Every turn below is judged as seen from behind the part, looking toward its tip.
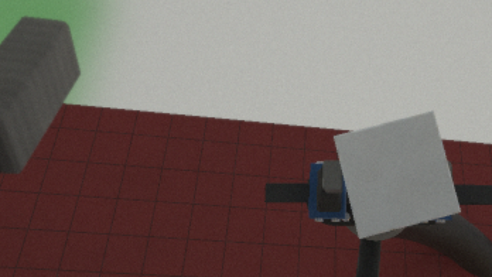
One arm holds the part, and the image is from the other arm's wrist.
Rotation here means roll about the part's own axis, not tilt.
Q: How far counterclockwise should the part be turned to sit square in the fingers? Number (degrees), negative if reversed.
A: 14.8
